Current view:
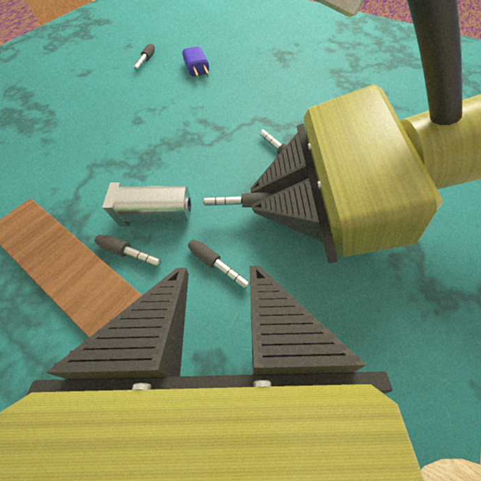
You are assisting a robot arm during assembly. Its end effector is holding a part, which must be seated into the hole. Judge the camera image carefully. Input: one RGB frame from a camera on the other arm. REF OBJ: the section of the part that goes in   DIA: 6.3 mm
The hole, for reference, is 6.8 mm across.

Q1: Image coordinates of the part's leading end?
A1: (203, 201)

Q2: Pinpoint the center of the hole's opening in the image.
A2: (189, 204)

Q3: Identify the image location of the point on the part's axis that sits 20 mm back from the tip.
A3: (229, 200)

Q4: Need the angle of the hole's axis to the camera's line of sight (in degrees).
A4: 77

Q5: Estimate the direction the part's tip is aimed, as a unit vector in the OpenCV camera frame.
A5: [-1.00, 0.04, -0.04]

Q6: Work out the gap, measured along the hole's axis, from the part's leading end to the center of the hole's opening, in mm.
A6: 12

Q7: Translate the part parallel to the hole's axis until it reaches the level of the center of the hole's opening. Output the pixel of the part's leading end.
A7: (188, 201)

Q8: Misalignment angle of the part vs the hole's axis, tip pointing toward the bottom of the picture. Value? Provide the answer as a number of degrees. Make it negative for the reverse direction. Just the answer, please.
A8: +2

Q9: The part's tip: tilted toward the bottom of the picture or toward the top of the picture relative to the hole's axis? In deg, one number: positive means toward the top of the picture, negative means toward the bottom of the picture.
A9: -2

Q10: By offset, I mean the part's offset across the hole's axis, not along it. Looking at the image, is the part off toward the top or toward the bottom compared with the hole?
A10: It's off toward the top of the image.

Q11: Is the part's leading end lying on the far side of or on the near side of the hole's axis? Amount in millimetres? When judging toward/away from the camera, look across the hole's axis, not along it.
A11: Can't tell exactly from this view: somewhere between 14 mm to the near side and 0 mm. A closer look or another angle would help.

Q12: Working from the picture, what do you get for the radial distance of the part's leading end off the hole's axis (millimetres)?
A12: 3
